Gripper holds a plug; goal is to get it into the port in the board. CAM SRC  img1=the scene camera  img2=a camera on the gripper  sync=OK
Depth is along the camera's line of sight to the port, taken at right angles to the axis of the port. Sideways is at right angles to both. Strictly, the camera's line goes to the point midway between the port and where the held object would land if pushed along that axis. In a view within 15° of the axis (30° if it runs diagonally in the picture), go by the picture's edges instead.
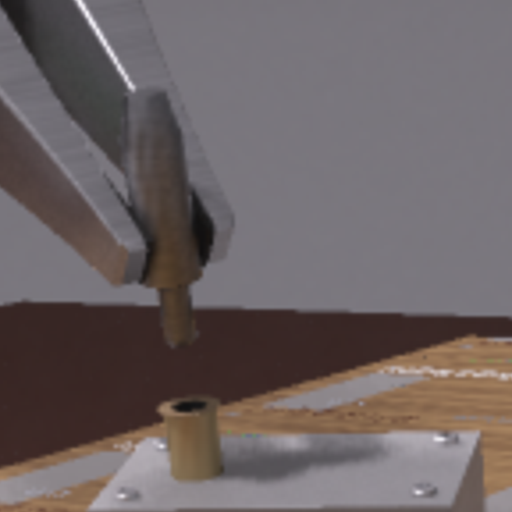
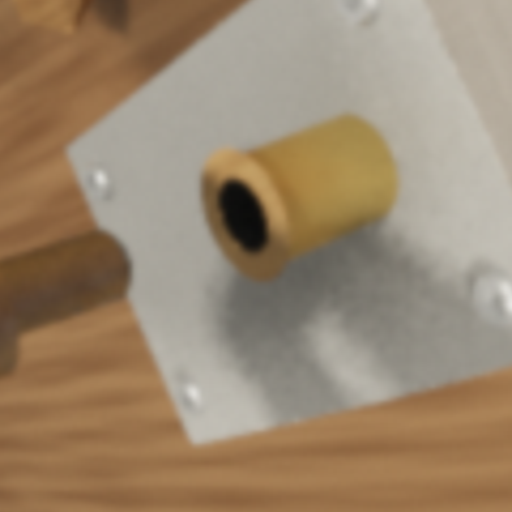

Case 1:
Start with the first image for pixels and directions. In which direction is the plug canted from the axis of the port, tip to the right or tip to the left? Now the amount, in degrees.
right, 1°

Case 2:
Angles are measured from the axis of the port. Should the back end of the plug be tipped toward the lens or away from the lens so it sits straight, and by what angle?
Away from the lens, 2°

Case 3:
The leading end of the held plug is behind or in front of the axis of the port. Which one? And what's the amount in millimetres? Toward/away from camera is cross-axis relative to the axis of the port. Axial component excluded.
in front, 0.3 mm

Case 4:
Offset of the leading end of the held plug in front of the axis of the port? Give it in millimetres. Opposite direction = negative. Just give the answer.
0.3

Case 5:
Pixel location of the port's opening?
(189, 406)

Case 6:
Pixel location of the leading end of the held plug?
(181, 343)

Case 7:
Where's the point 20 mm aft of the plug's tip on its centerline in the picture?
(164, 225)

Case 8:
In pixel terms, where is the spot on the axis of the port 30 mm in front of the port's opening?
(167, 231)

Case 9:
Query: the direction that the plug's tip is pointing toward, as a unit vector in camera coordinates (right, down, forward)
[0.10, 0.86, 0.49]

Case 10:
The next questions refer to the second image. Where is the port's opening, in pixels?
(243, 215)

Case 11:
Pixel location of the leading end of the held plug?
(118, 261)

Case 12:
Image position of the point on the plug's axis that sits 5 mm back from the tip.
(58, 281)

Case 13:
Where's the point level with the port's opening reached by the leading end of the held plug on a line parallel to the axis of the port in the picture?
(240, 212)

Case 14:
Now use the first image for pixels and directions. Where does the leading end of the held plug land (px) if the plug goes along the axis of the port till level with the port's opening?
(189, 407)
